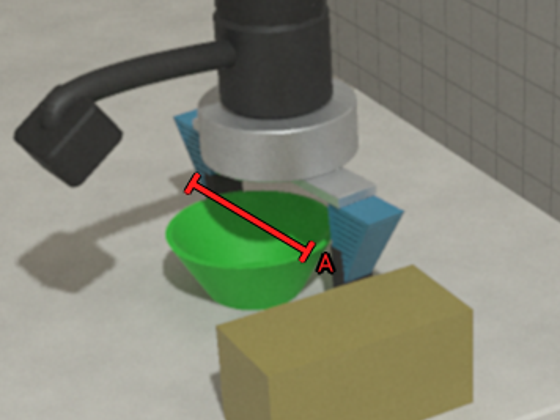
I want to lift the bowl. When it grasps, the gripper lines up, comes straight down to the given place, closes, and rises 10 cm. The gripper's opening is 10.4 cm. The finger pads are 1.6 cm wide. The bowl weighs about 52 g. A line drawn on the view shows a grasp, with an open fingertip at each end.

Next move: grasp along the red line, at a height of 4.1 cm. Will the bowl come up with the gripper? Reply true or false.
false
